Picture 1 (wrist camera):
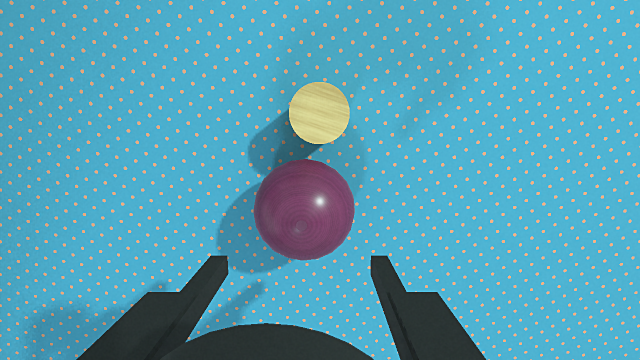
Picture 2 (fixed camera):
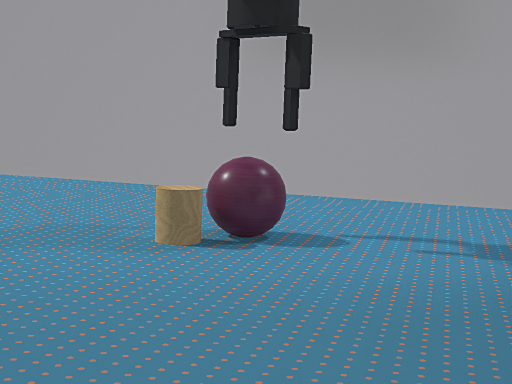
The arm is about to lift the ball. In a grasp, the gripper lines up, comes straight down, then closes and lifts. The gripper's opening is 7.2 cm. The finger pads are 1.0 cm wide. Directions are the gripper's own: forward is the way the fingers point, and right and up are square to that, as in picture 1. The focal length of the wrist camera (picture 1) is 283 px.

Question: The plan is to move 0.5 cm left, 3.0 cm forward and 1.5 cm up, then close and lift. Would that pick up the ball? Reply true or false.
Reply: false

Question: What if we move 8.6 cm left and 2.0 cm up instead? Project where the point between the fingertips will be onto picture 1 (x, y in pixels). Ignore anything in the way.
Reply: (127, 224)

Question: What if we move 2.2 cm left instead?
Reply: (257, 262)

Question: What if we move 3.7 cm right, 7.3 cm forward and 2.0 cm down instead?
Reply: (353, 243)

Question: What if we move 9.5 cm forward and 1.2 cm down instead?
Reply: (307, 224)

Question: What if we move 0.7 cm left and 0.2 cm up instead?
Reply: (286, 259)

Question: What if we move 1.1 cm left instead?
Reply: (278, 263)

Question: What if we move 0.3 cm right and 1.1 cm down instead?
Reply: (305, 281)
